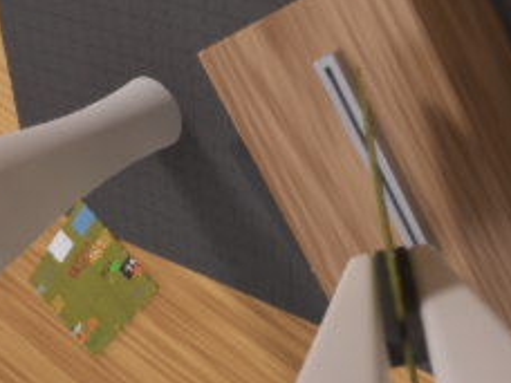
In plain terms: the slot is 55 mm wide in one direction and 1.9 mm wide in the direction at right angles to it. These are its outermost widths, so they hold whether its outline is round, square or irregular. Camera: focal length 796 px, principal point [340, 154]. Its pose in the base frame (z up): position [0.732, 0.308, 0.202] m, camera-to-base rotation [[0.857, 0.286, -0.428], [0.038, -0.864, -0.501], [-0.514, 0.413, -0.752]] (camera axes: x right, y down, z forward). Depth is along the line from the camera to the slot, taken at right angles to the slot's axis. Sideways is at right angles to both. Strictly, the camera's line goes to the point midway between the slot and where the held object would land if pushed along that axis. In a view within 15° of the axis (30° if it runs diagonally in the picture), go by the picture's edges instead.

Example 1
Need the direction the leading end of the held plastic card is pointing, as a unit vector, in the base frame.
[-0.49, -0.27, -0.83]
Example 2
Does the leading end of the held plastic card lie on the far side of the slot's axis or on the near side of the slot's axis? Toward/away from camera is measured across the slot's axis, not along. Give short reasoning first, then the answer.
Leading end at [378, 175], slot at [374, 162]
Gap along the axis ≈ 11.2 mm
Pushed straight in, it lands at [399, 156]
Its miss has a component of 22.6 px to the near side
Scale that way ≈ 3.04 px/mm
Offset = 22.6 / 3.04 = 7.4 mm
Answer: Near side
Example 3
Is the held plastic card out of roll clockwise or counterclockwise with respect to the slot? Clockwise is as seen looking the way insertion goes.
Clockwise
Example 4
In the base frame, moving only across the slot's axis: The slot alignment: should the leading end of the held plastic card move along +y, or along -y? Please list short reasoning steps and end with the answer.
Move toward the bottom of the picture ≈ -3.2 mm, along [0.80, -0.60, 0.00]
Move to the far side ≈ 7.4 mm, along [-0.60, -0.80, 0.00]
y: -3.2 × -0.6 + 7.4 × -0.8 = -4.0 mm
Answer: -y
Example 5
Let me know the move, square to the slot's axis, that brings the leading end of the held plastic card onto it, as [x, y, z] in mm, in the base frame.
[-7.0, -4.0, 0.0]
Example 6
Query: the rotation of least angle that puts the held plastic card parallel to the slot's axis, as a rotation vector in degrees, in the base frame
[16, -30, 0]
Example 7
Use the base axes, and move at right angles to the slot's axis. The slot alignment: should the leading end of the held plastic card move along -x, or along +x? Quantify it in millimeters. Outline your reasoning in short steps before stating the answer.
Move toward the bottom of the picture ≈ -3.2 mm, along [0.80, -0.60, 0.00]
Move to the far side ≈ 7.4 mm, along [-0.60, -0.80, 0.00]
x: -3.2 × 0.8 + 7.4 × -0.6 = -7.0 mm
Answer: 7.0 mm -x
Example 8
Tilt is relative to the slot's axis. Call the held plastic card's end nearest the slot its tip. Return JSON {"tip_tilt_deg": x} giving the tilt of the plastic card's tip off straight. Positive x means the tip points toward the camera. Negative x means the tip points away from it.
{"tip_tilt_deg": -31}
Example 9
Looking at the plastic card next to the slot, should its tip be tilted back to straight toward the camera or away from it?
Its tip should be tilted back toward the camera.
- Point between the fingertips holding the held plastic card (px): [392, 259]
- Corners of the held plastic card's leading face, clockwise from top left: [357, 72], [361, 71], [398, 271], [395, 272]
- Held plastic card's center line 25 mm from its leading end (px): [384, 208]
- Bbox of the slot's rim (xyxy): [324, 67, 422, 251]
